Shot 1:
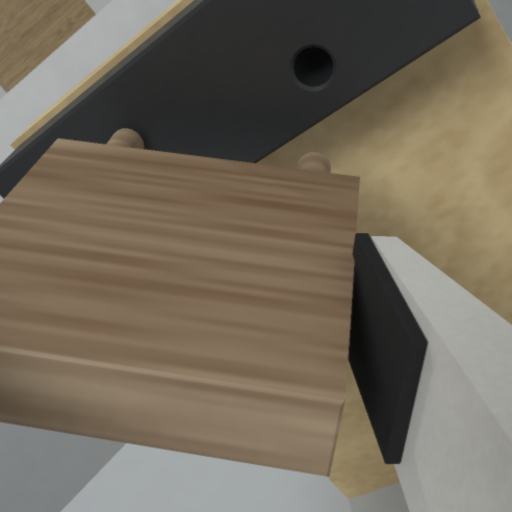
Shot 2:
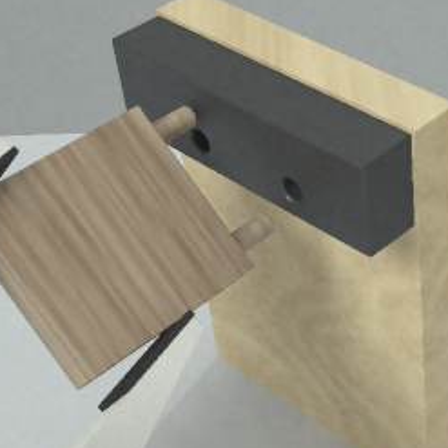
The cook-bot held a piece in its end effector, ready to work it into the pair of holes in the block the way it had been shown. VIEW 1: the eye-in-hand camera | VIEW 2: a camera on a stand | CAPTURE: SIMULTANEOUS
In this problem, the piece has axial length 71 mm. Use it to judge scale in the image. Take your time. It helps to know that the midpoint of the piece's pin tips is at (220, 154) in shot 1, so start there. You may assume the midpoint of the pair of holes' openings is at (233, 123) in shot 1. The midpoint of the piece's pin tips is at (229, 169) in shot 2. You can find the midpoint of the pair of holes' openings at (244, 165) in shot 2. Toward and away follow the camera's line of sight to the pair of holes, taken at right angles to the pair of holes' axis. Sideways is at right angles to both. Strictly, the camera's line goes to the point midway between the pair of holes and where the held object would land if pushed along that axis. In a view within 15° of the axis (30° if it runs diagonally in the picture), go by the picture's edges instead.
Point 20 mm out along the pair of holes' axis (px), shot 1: (213, 169)
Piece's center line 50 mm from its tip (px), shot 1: (156, 303)
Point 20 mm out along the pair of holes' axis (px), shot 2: (190, 199)
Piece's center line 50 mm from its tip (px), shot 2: (87, 256)
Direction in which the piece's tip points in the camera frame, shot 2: [0.67, -0.48, 0.57]
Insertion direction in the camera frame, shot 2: [0.67, -0.48, 0.57]
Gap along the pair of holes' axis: 0.001 m
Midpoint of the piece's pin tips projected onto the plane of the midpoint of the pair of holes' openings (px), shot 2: (231, 167)
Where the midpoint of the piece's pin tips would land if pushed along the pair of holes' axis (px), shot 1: (221, 152)
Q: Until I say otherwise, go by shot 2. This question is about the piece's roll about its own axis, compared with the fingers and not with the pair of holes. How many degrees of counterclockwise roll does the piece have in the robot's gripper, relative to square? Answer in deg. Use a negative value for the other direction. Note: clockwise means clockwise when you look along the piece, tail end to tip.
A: 1.0
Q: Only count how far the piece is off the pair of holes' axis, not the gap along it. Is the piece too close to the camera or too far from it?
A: Too far
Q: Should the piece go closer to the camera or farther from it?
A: Closer
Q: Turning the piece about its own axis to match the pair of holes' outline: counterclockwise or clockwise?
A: Counterclockwise
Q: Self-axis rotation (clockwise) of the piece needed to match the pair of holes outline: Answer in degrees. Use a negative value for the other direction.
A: -41.5
